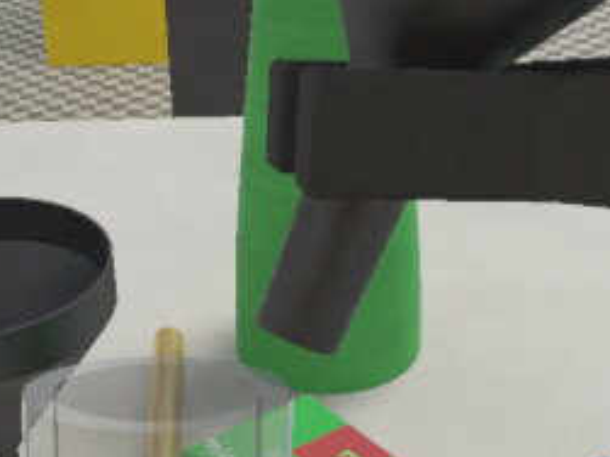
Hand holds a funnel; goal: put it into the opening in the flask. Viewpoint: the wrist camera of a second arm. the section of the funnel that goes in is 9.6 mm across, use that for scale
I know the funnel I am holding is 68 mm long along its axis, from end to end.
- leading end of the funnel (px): (295, 337)
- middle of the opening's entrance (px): (157, 390)
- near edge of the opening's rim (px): (151, 421)
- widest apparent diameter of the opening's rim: 208 px
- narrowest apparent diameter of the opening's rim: 58 px
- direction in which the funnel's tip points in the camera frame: [-0.37, 0.92, 0.16]
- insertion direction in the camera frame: [0.00, 0.98, 0.21]
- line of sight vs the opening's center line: 73.9°
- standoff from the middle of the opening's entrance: 1.6 mm
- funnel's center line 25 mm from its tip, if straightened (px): (300, 49)
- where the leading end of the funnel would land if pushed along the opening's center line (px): (295, 354)
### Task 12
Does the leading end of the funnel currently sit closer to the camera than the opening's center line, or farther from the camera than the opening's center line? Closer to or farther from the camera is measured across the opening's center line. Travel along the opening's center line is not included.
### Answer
farther
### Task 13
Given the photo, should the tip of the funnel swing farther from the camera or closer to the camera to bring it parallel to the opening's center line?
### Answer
farther
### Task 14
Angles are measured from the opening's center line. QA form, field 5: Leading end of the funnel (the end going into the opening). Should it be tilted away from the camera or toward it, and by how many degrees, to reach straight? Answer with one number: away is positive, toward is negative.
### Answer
2.7°
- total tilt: 21.5°
